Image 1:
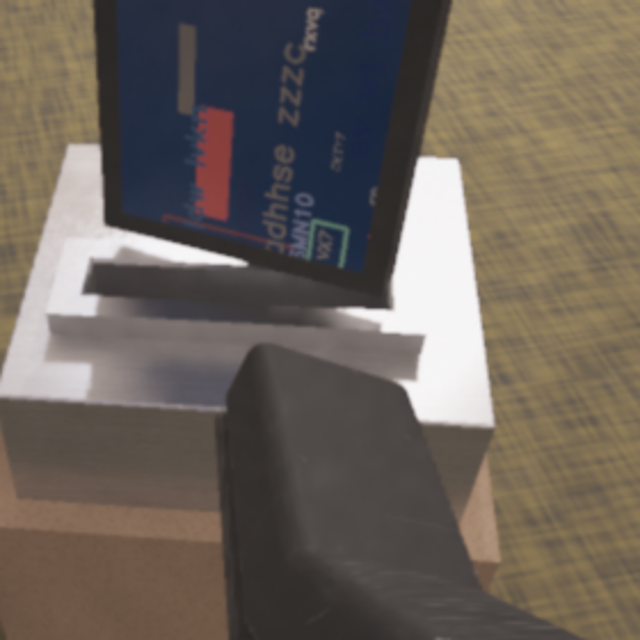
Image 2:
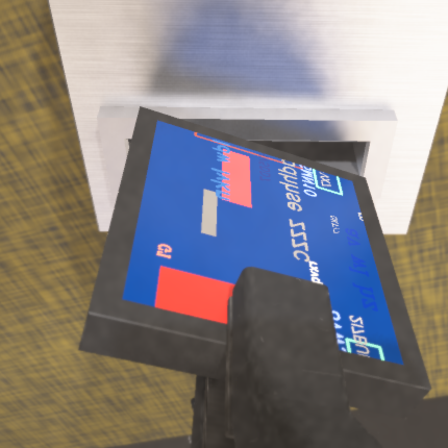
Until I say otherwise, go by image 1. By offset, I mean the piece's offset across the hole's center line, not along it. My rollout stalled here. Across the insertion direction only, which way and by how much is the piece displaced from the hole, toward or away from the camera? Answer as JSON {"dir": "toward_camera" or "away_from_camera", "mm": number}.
{"dir": "away_from_camera", "mm": 5}
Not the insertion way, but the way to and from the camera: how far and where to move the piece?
5 mm closer to the camera
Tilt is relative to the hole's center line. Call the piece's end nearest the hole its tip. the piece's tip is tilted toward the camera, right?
yes
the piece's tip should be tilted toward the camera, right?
no
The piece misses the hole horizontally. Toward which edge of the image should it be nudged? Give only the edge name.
left
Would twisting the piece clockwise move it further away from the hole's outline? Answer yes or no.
Yes
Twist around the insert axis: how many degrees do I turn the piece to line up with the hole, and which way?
19.1°, counterclockwise
